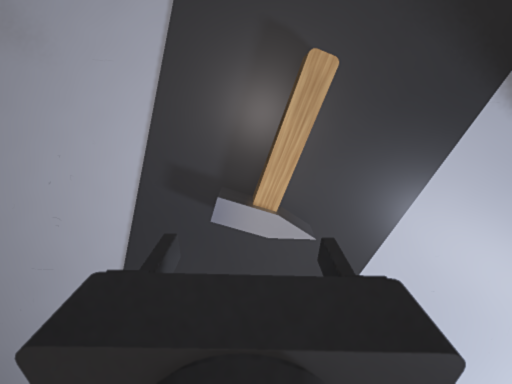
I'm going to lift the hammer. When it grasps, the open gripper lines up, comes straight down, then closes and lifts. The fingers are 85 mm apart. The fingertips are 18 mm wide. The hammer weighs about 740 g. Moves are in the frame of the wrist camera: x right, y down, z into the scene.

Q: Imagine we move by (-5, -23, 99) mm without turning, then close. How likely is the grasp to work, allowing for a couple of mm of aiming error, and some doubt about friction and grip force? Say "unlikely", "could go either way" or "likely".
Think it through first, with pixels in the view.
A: Open fingertips: (208, 200) and (287, 202)
Their height above the table: 25 mm
Way in: clear.
The fingers overlap it by 5 mm from their tips.
They meet a corner or a slope.
That's too steep for friction to hold.
Answer: unlikely
